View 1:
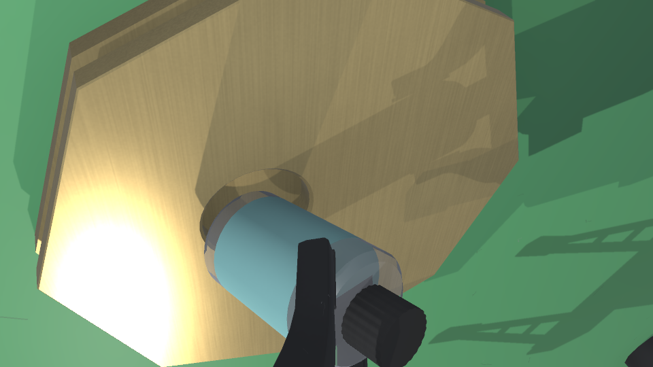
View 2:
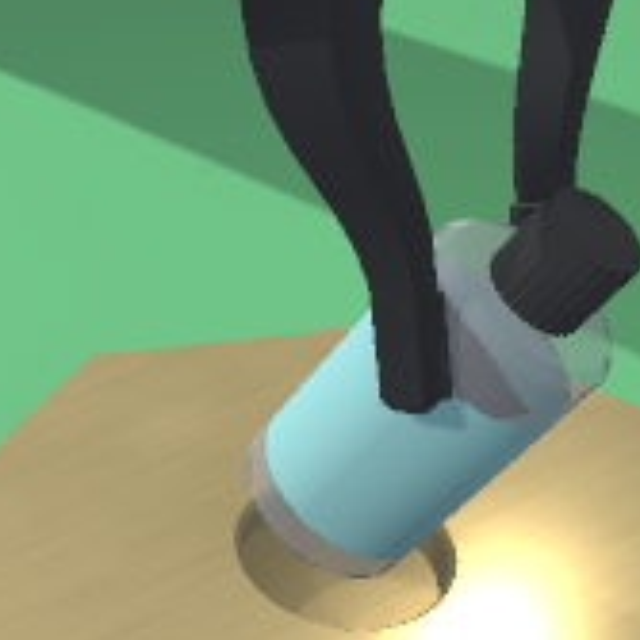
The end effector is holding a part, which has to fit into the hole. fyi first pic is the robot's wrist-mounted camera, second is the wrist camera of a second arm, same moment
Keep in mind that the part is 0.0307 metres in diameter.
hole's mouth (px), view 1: (258,215)
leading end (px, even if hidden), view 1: (246,237)
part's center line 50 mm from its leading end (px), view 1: (365,314)
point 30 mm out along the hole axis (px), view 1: (293,289)
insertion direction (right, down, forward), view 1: [-0.40, -0.63, 0.66]
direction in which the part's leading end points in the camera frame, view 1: [-0.66, -0.29, 0.69]
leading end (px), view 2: (319,506)
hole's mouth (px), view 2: (345,548)
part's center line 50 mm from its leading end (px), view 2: (535,292)
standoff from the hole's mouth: 6 mm
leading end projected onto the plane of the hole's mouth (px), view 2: (313,531)
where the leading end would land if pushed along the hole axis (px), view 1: (241,224)

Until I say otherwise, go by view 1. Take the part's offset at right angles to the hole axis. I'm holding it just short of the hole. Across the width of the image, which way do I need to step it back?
To the right.

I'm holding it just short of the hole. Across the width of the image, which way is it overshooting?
To the left.

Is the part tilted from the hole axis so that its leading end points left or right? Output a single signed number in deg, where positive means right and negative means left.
-22

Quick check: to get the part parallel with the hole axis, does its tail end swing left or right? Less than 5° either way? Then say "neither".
left

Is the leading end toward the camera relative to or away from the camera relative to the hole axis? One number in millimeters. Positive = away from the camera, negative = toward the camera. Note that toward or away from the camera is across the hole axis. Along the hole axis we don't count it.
1

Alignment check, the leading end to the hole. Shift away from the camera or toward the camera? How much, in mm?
toward, 1 mm

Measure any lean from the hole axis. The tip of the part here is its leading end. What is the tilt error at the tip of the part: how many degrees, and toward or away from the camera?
13° away from the camera

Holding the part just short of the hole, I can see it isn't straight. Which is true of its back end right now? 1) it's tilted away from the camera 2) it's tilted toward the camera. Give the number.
2
